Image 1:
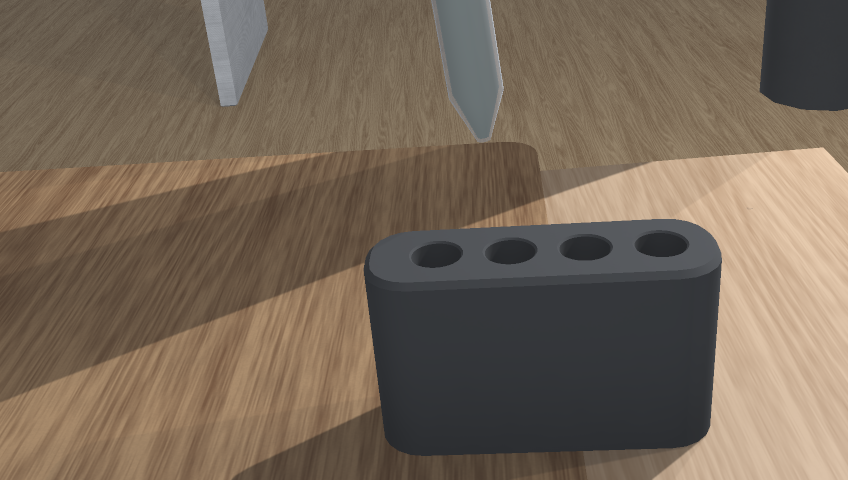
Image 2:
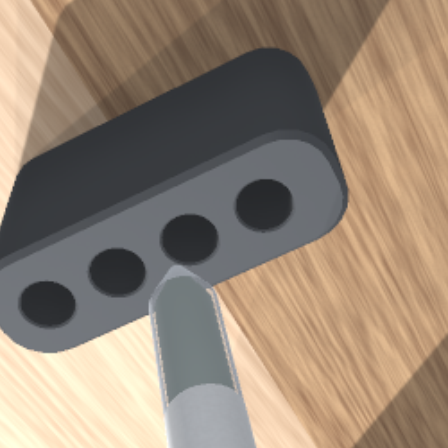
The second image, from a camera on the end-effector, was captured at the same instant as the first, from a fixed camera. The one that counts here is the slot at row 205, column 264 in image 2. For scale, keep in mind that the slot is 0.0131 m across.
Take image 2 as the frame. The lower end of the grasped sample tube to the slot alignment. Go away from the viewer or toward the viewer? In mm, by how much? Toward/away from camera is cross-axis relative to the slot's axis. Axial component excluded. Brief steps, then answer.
Image 2: tip at (177, 272), slot at (264, 205)
Image 1: tip at (483, 139), slot at (435, 254)
Let g be the gap along the axis, d the offset away from image 2's camera, and s the offset to the right in image 2
s ≈ -19.1 mm
In image 2 it looks 9.7 mm out along the axis: 0.49 g + 0.87 d + 0.08 s = 9.7
In image 1 it looks 25.0 mm out along the axis: 0.87 g + 0.43 d + 0.23 s = 25.0
Solving: g = 38.0 mm, d = -8.5 mm
Answer: 8.5 mm away
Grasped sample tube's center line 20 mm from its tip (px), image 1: (469, 55)
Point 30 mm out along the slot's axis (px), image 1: (426, 148)
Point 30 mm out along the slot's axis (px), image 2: (276, 277)
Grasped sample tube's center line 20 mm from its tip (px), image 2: (189, 334)
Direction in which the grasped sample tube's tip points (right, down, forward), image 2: [-0.17, -0.53, 0.83]
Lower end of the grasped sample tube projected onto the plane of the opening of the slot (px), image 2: (177, 179)
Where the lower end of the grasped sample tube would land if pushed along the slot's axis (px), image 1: (491, 281)
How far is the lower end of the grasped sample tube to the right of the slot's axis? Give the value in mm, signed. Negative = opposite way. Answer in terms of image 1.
13.6
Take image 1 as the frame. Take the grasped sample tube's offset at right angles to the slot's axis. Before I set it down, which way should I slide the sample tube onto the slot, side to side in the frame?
Left
